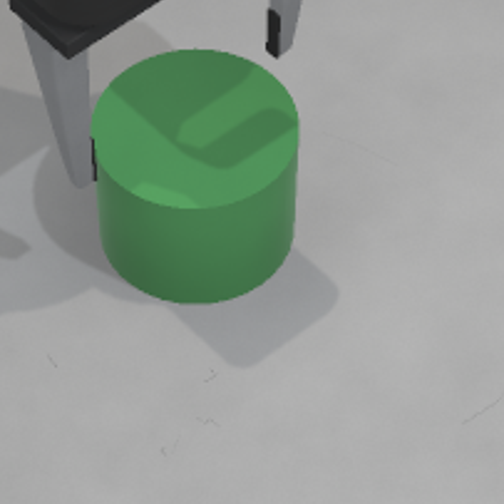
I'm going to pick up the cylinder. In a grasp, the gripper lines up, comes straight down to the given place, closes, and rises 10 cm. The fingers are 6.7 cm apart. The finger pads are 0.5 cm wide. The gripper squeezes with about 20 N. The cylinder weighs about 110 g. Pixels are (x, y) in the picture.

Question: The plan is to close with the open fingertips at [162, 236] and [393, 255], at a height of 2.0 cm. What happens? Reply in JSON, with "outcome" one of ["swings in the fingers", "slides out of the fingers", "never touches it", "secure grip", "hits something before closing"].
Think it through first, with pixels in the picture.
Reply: Way in: a finger hits the cylinder at [157, 175].
Answer: {"outcome": "hits something before closing"}
